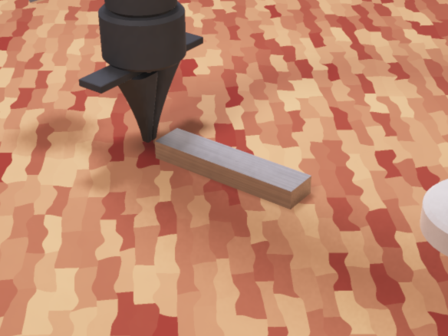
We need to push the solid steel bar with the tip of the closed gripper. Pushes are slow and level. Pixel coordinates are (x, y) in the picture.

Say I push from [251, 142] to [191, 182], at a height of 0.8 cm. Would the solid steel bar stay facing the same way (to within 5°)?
No
